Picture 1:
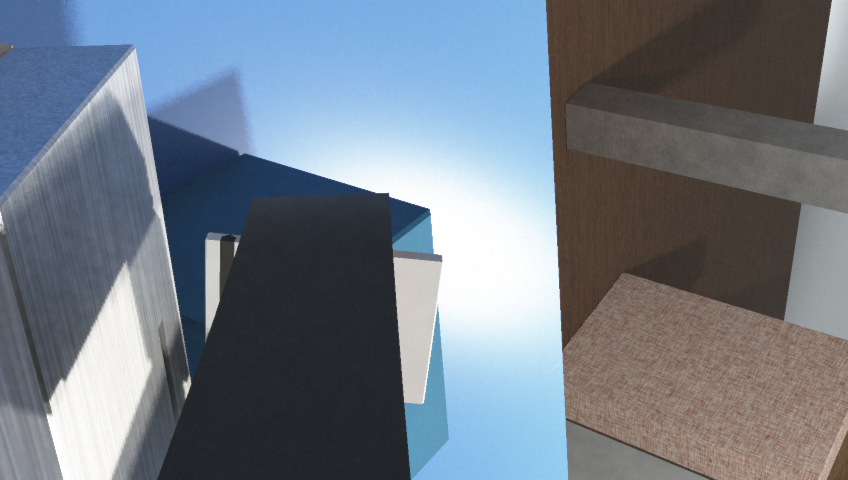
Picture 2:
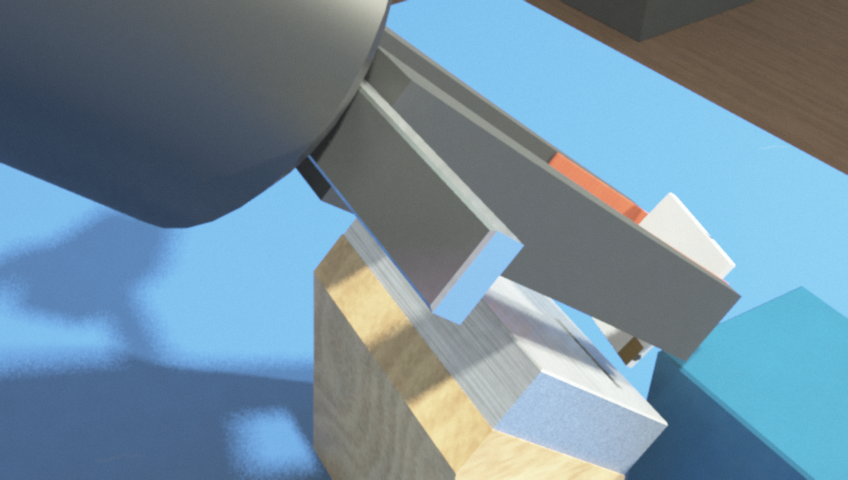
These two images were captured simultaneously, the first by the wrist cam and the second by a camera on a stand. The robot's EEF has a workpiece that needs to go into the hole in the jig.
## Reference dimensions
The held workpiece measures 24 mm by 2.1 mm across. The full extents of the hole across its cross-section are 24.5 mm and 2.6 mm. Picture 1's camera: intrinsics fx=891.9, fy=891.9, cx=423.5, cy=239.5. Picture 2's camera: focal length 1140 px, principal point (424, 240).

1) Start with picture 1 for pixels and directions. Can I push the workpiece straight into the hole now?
No. Swing the workpiece's back end 8 degrees toward the top of the picture, pivoting on its leading end. Move the workpiece 12.0 mm toward the bottom of the picture and 3.6 mm nearer to the camera. Then push it straight in.
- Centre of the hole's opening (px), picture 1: (173, 401)
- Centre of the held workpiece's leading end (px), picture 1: (206, 311)
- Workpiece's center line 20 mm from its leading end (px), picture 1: (348, 324)
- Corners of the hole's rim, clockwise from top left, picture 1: (162, 318), (188, 464), (184, 477), (158, 329)
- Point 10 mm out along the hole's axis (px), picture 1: (248, 397)
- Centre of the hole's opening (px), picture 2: (587, 352)
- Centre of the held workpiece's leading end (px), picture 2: (601, 329)
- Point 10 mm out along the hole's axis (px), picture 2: (616, 316)
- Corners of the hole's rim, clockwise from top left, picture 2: (552, 316), (559, 319), (623, 389), (617, 387)
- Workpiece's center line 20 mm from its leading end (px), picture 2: (663, 266)
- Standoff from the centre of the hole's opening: 3.8 mm
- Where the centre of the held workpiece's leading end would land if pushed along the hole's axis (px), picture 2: (590, 341)
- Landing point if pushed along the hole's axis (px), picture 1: (179, 312)

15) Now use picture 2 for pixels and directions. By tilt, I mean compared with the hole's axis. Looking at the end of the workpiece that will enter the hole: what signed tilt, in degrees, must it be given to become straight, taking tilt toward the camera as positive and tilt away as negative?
6°

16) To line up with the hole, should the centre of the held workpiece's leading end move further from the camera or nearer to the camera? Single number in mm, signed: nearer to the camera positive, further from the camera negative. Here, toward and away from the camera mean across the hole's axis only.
12.5

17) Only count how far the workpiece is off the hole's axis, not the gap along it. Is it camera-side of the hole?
No.
